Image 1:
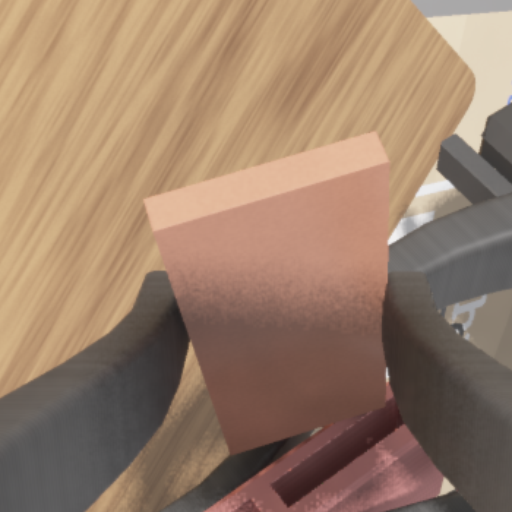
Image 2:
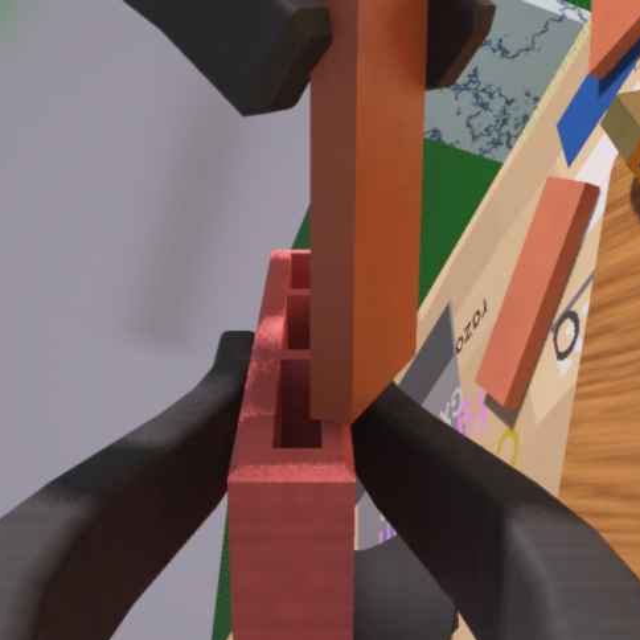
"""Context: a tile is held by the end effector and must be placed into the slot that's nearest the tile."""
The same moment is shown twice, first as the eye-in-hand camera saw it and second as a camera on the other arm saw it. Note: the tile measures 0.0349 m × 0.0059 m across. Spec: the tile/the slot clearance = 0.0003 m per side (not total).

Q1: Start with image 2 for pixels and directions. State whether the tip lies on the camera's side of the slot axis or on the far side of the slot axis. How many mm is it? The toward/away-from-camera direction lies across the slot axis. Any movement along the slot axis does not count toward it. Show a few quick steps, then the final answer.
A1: Image 2: tip at (368, 384), slot at (298, 397)
Image 1: tip at (304, 419), slot at (345, 447)
Let g be the gap along the axis, d the offset away from image 2's camera, and s the offset to the right in image 2
s ≈ 10.2 mm
In image 2 it looks 1.9 mm out along the axis: 0.93 g + 0.36 d - 0.01 s = 1.9
In image 1 it looks -9.1 mm across the axis (right is positive): -0.79 d - 0.62 s = -9.1
Solving: g = 0.8 mm, d = 3.5 mm
Answer: far side, 3.5 mm
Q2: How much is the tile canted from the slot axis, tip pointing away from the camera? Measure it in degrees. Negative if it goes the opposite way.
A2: -3
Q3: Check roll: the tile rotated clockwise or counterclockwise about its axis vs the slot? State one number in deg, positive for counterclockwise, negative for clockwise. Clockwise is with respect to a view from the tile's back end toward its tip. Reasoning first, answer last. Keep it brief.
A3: Across its tip, its midline runs from (349, 382) to (387, 386)
Matched to the slot, that would run from (348, 384) to (388, 384)
So it's rolled about 20° clockwise
Answer: -20
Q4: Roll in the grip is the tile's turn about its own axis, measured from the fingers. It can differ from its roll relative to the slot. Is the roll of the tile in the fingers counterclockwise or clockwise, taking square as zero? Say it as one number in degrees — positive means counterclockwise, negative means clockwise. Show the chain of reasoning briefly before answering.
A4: Across its tip, its midline runs from (349, 382) to (387, 386)
Square in the fingers, that would run from (352, 380) to (385, 388)
So it's rolled about 17° counterclockwise
Answer: 17
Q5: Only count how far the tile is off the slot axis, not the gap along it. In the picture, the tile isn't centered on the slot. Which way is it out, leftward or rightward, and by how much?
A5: Rightward, 10.2 mm
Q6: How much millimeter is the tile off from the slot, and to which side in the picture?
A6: 10.2 mm to the right
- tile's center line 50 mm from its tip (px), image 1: (286, 305)
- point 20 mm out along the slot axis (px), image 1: (346, 407)
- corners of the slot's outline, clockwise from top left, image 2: (280, 358), (320, 358), (322, 447), (271, 447)
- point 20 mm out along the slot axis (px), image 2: (298, 263)
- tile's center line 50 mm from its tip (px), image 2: (375, 25)
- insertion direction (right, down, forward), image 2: [0.00, 0.94, 0.34]
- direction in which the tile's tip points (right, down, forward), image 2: [0.00, 0.95, 0.30]
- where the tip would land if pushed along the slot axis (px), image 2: (368, 389)
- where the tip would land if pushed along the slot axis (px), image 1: (304, 421)
